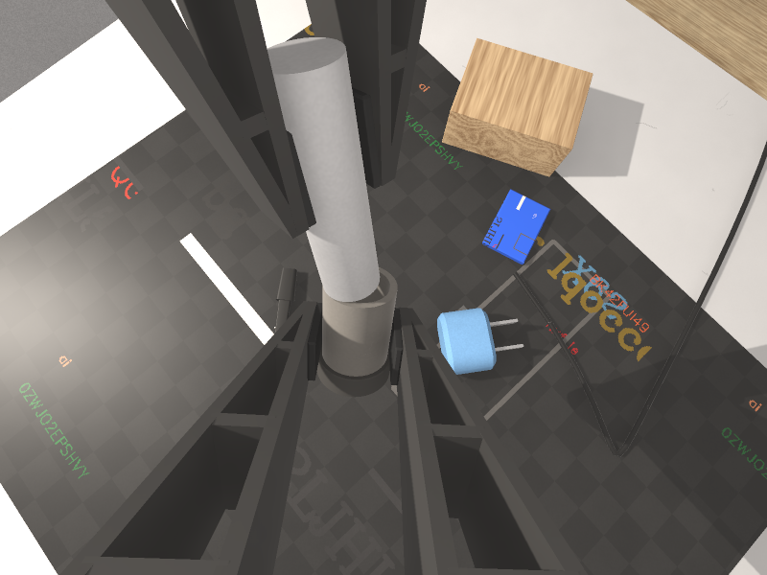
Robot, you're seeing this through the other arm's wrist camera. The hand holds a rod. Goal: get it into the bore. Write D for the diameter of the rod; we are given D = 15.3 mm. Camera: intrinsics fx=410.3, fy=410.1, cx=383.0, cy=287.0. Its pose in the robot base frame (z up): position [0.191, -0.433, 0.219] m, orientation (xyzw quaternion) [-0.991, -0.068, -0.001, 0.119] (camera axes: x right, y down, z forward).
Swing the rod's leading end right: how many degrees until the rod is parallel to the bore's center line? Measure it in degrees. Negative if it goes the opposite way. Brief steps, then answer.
Leading end at [351, 279]
50 mm back along its center line: [307, 87]
If it were straight, that would be at [364, 70]
The difference has a component of 52.8 px left
At about 5.51 px/mm, that's 52.8 / 5.51 = 9.6 mm
Its back end leans asin(9.6 / 50) = 11° that way, so its leading end points right
So: -11
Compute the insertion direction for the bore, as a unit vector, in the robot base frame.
[0.00, -0.64, -0.77]
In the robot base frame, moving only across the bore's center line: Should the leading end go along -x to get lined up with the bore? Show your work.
Move right ≈ 2.6 mm, along [0.99, 0.08, -0.07]
Move to the far side ≈ 1.5 mm, along [-0.10, 0.77, -0.63]
x: 2.6 × 0.99 + 1.5 × -0.1 = 2.4 mm
So: no
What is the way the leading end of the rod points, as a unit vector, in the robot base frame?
[0.17, -0.44, -0.88]
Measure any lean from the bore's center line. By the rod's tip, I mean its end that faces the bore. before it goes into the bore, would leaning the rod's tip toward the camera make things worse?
no
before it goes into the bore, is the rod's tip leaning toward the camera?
no
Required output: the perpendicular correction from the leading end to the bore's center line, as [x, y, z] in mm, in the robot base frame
[2.4, 1.3, -1.1]
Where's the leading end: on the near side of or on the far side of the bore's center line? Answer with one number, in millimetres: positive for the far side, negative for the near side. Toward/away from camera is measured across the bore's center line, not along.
-1.5
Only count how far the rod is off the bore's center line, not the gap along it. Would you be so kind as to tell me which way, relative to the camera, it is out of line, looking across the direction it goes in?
Toward the camera
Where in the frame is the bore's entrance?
[360, 283]
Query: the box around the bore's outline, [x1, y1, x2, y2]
[330, 266, 390, 302]
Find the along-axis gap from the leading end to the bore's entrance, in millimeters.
2.3
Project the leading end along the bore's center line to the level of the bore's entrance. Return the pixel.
[350, 286]
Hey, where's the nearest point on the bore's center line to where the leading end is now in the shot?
[361, 277]
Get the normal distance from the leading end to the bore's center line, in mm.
3.0
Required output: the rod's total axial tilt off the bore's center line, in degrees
16
